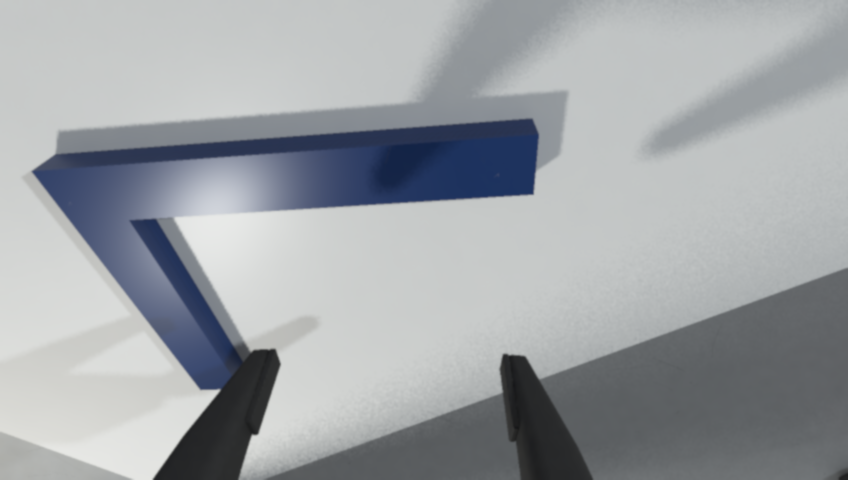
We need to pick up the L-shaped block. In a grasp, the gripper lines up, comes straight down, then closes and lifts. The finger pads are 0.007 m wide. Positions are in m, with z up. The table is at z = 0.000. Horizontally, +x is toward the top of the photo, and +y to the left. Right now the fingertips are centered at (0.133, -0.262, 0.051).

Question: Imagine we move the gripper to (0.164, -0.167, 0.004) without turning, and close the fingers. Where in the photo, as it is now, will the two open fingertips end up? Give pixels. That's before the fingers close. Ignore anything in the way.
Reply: (3, 167) and (194, 170)

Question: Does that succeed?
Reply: No.
